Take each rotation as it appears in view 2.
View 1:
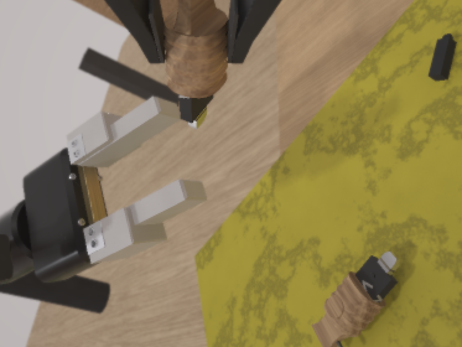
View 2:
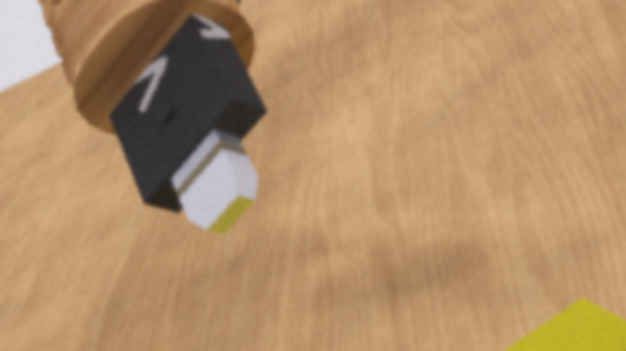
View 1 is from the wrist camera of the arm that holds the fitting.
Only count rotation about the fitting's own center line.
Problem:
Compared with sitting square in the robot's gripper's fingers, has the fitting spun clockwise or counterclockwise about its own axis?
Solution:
Counterclockwise
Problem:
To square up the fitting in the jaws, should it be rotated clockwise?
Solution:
Yes
